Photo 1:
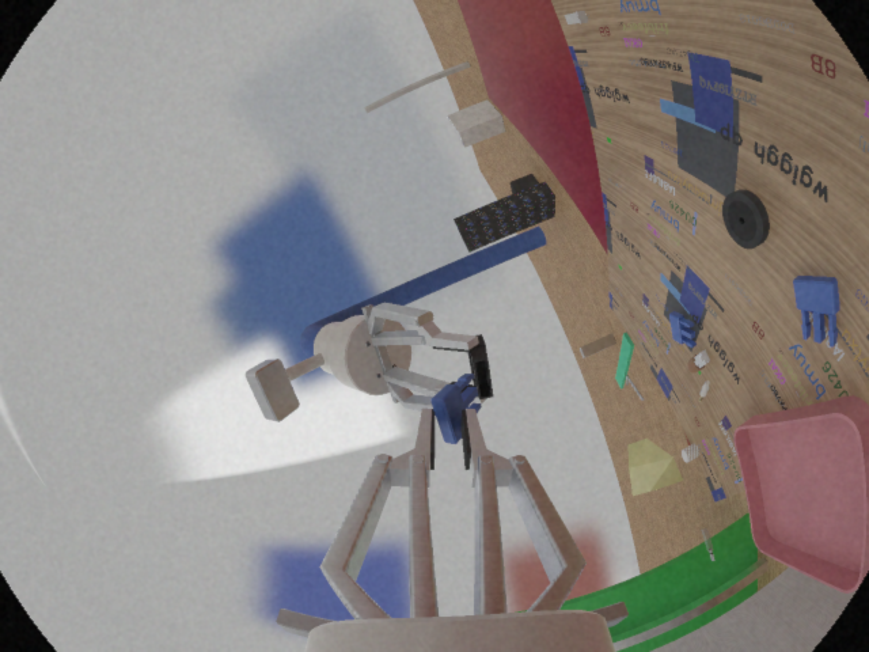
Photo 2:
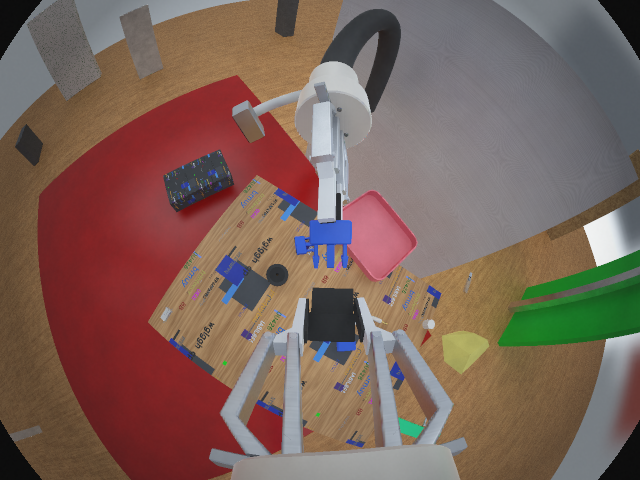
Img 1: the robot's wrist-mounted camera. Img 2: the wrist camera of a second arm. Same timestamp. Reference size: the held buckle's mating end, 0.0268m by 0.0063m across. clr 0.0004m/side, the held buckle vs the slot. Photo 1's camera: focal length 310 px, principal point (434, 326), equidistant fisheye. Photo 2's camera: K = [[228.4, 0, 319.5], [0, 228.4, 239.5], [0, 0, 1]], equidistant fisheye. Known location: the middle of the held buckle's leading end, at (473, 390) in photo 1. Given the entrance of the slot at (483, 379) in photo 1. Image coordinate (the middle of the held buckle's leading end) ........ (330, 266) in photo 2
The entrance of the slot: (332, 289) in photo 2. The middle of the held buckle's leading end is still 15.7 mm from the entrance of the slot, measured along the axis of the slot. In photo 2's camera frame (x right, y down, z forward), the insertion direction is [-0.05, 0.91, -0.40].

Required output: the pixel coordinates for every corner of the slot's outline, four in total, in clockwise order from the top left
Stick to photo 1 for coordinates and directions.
(475, 362), (486, 360), (491, 395), (481, 397)

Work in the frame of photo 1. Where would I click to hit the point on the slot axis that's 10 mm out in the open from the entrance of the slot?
(485, 386)

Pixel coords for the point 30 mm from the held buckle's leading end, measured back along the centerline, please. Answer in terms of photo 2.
(330, 227)

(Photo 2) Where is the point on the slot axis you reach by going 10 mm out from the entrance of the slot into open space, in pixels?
(333, 277)

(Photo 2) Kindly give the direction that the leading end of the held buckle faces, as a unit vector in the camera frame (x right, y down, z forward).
[0.00, 0.98, 0.17]

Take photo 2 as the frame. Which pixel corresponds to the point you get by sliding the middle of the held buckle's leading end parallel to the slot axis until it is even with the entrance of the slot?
(329, 287)

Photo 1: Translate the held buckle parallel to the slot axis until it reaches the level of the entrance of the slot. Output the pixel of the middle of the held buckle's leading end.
(471, 378)

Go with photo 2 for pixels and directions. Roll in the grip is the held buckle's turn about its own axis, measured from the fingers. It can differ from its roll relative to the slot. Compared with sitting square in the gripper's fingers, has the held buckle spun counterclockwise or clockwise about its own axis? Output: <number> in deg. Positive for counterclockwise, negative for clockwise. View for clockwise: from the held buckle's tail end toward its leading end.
21

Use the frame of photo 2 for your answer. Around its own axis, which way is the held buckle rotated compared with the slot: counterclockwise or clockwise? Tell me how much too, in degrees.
counterclockwise, 5°

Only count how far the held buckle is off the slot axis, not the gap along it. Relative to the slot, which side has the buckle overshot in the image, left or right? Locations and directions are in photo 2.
Left

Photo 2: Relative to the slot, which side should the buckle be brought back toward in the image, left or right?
Right

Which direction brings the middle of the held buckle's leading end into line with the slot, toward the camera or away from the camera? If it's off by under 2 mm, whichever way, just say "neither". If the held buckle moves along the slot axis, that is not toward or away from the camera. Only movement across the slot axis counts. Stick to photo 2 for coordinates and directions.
away

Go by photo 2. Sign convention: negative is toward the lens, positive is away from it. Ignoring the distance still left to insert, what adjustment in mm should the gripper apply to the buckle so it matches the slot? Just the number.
8.1

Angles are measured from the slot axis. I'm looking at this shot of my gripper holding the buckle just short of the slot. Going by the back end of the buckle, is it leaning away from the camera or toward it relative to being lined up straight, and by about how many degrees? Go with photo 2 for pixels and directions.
Toward the camera, 34°

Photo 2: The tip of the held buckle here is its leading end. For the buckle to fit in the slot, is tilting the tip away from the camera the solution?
No

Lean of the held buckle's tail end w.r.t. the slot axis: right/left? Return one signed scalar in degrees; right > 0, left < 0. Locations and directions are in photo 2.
-1

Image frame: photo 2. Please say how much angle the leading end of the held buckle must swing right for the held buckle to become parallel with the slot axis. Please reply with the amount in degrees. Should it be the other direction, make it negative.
-1

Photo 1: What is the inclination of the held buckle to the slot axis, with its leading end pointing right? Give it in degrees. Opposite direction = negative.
34

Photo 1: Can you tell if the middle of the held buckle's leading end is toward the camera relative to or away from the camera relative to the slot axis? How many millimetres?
toward, 3.1 mm

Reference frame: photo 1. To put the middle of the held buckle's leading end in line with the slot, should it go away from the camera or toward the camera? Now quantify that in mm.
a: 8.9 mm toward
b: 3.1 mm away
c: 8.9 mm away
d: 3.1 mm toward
b
